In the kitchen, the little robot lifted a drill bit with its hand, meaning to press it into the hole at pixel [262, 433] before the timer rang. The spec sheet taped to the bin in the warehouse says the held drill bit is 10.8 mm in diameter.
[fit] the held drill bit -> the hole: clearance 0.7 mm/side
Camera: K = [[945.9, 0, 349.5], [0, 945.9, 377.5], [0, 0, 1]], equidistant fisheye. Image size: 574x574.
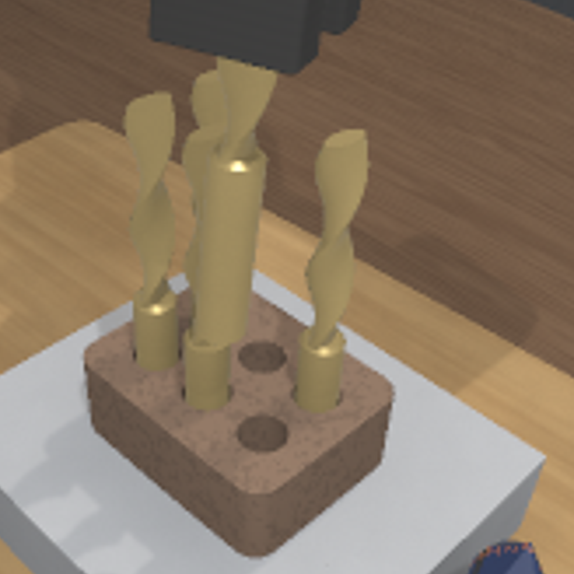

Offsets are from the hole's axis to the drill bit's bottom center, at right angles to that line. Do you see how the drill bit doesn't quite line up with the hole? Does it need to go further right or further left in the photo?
It needs to go further right.

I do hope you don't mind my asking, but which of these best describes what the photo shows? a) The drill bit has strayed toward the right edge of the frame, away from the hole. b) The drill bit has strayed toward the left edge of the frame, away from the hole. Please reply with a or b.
b

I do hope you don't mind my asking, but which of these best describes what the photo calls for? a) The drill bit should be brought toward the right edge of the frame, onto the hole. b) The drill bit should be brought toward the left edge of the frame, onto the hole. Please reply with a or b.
a

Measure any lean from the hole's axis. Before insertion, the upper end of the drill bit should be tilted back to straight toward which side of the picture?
Left

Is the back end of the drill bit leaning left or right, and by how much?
Right, 3.3°

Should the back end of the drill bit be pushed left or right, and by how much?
Left, 3.3°

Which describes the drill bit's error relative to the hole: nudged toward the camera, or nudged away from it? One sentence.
It's nudged toward the camera.

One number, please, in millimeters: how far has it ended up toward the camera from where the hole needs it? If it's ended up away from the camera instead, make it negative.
+2.5 mm
